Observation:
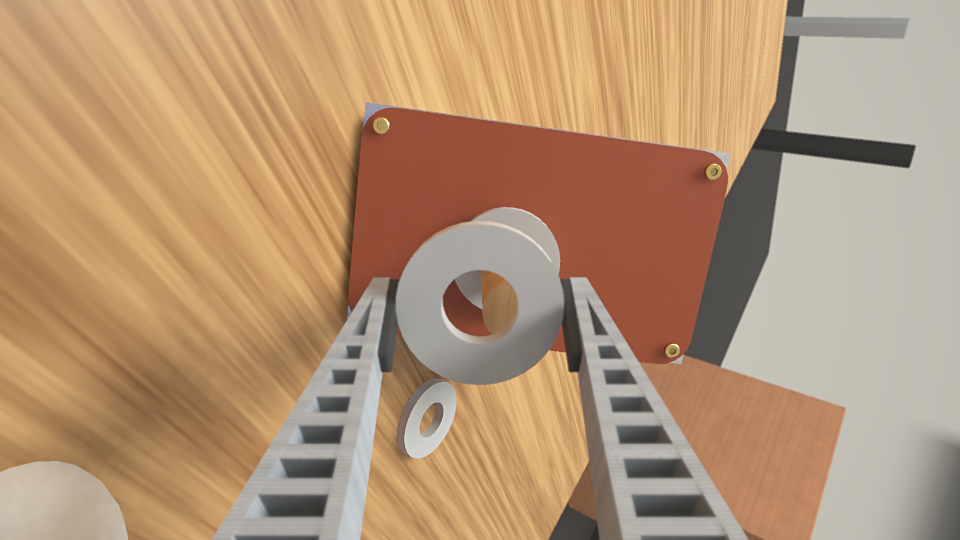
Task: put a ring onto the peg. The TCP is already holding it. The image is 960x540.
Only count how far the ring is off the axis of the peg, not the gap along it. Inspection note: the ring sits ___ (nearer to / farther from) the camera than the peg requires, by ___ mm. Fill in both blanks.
Nearer to, 6.4 mm
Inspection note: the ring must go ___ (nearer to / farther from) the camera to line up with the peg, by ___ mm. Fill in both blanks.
Farther from, 6.4 mm
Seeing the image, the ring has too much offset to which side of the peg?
The left
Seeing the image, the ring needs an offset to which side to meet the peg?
The right
